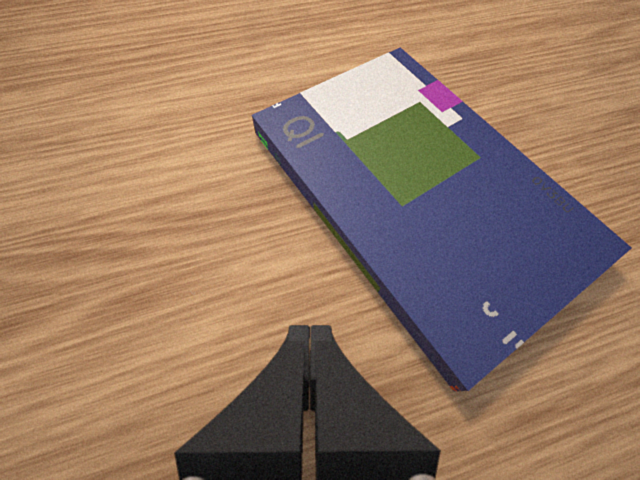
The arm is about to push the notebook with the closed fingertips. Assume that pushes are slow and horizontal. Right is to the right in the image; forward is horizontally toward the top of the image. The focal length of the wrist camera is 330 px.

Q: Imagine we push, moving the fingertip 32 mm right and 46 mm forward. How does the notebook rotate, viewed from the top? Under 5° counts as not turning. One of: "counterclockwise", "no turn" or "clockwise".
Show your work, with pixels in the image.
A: The push goes from (310, 339) to (393, 218).
In the image, it goes mostly up.
The center of mass is at (421, 184).
The push's line passes through the center of mass.
Pushing up, through the center of mass, slides it with almost no turn.
Answer: no turn

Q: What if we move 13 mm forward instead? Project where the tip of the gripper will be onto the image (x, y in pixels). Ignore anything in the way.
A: (310, 301)
